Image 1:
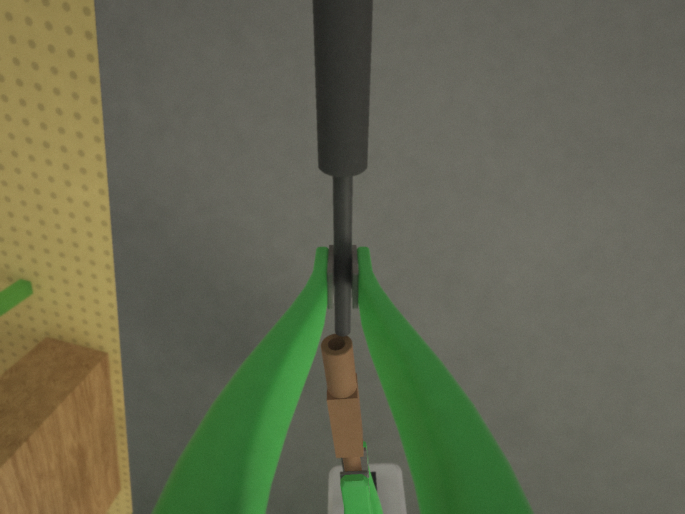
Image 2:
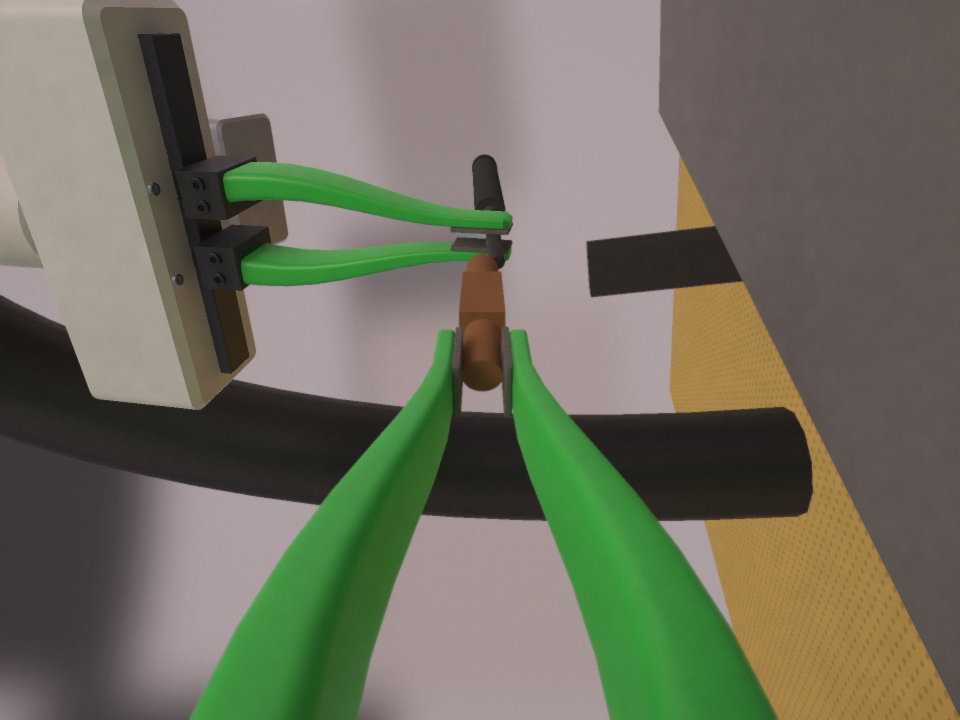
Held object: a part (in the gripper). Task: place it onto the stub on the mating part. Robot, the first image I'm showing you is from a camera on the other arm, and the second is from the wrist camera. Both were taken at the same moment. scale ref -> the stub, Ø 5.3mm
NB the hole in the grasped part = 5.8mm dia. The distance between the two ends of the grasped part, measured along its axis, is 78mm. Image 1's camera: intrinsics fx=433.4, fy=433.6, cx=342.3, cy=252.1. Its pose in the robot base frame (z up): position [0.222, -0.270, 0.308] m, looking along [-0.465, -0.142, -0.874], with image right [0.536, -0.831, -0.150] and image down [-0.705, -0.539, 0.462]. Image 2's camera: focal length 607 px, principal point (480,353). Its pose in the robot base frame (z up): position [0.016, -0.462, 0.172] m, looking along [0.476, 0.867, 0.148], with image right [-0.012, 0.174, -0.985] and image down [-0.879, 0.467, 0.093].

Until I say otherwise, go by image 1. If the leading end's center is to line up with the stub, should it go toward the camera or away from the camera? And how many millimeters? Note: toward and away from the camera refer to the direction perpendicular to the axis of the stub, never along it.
Away, 5 mm
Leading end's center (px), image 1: (336,343)
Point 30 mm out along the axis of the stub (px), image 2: (501,300)
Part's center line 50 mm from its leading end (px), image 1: (348,437)
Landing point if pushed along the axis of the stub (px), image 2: (482,268)
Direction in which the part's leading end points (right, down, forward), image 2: [0.00, -0.41, 0.91]
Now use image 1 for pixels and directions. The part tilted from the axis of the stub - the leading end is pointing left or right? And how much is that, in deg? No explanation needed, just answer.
Left, 5.1°
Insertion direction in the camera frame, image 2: [-0.02, -0.49, 0.87]
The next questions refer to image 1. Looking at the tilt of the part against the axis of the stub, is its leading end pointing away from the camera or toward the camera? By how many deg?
Away, 1.4°
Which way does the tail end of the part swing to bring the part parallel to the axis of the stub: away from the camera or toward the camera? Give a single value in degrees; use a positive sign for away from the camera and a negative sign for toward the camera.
+1.4
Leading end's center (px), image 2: (482,269)
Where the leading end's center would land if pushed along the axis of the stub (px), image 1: (336,342)
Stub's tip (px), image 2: (496,262)
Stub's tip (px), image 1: (342,332)
